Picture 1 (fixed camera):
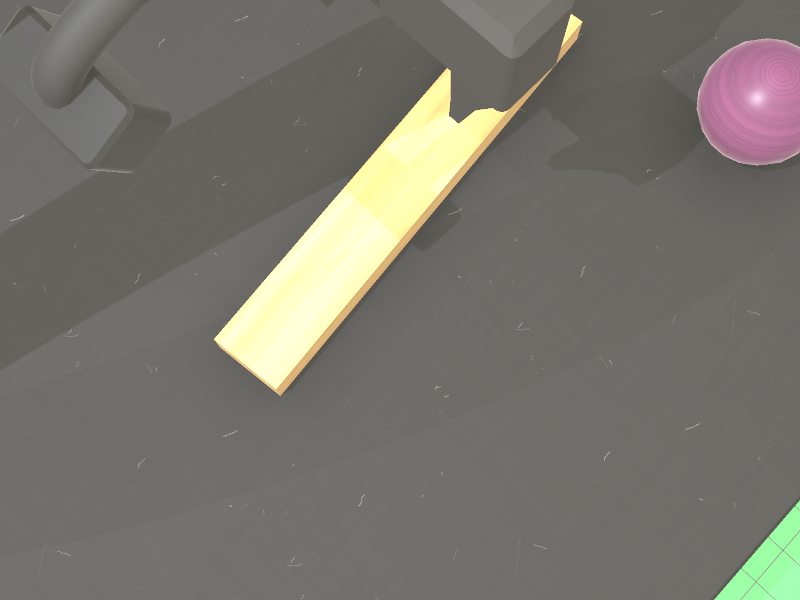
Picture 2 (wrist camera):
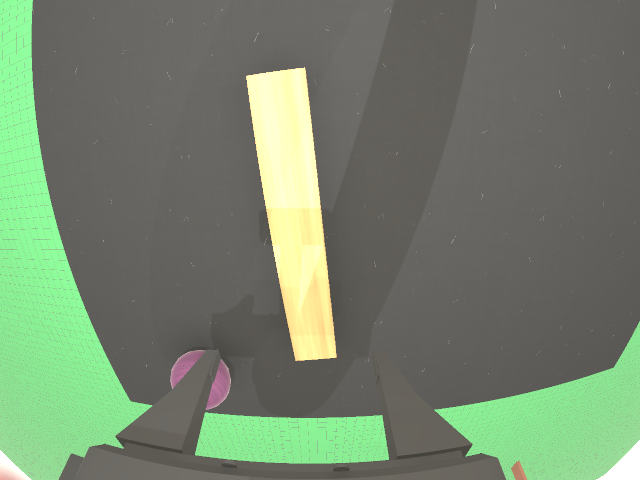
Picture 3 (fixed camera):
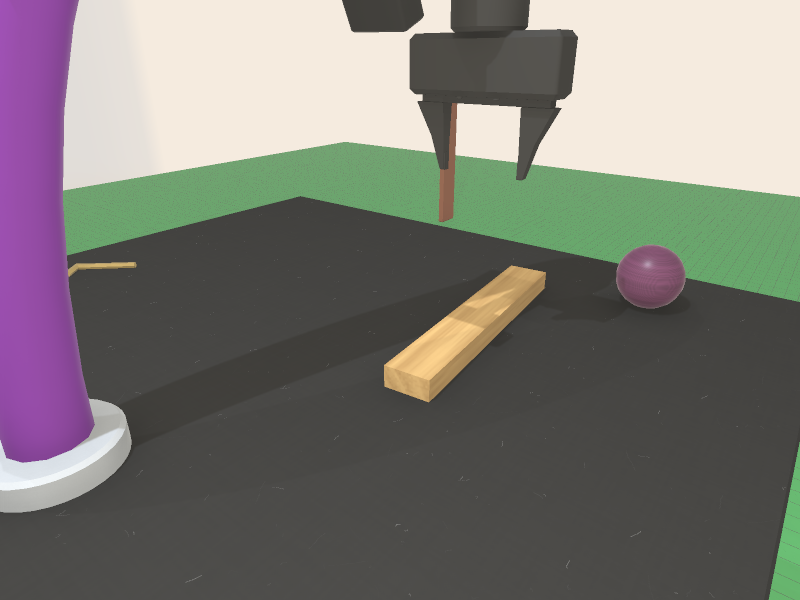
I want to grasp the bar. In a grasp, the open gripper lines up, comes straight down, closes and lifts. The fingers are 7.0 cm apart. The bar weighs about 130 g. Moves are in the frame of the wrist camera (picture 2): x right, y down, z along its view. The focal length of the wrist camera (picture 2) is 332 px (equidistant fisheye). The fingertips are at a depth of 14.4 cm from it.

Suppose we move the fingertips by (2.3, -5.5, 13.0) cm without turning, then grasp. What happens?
A finger hits the bar on the way in.
